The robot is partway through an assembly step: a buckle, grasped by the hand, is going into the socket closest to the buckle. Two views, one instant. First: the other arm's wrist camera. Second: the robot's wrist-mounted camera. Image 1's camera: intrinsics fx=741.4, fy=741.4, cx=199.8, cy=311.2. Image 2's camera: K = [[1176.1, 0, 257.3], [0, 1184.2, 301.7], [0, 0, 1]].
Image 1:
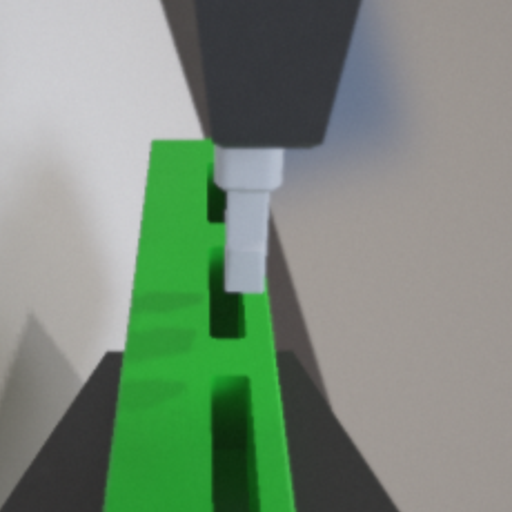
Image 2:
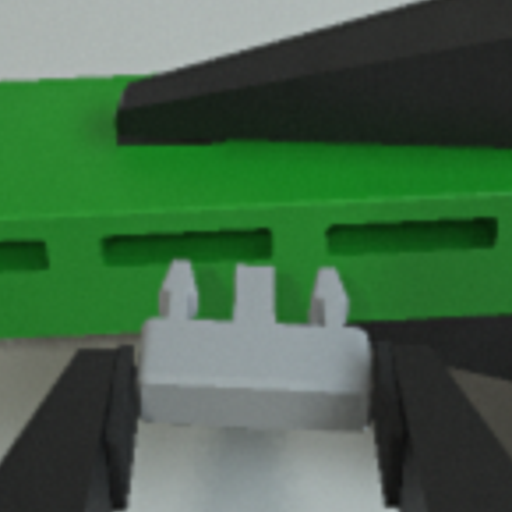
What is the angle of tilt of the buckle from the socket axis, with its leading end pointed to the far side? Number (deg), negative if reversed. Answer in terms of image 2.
0
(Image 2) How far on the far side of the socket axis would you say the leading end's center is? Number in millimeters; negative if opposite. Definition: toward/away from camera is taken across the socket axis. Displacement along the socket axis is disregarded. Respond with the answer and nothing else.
-3
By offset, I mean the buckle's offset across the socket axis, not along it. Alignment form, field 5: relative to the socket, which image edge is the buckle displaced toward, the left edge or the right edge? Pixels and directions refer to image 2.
Right edge
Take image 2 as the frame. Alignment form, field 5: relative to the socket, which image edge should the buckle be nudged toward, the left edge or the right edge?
Left edge
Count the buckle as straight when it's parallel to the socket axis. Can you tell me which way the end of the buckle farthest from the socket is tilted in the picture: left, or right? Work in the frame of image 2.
Left
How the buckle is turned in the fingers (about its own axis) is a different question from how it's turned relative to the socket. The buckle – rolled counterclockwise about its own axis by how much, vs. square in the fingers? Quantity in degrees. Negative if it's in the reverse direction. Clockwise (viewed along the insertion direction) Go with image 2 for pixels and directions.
-4
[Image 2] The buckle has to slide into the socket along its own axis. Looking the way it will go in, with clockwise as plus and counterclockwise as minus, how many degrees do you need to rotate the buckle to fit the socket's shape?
-6°
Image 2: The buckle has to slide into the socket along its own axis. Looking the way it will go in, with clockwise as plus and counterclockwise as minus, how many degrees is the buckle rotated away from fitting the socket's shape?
+6°
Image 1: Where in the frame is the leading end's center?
[248, 247]
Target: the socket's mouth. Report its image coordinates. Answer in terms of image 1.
[225, 288]
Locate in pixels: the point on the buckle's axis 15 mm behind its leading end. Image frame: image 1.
[251, 159]
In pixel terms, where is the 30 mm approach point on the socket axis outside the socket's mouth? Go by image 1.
[229, 135]
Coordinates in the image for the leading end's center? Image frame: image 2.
[253, 279]
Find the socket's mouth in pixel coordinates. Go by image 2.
[187, 247]
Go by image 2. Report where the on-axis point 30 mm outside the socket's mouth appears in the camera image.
[184, 351]
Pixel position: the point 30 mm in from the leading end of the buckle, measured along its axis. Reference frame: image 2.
[254, 397]
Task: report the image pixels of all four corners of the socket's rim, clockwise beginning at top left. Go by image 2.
[98, 236], [272, 227], [273, 259], [102, 267]
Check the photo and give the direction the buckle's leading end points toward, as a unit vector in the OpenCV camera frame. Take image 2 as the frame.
[-0.01, -0.56, 0.83]
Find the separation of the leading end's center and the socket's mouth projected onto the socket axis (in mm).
16 mm
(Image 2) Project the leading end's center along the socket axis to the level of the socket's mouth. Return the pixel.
[250, 229]
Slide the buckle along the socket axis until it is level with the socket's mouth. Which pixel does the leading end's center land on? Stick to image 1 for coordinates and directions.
[244, 325]
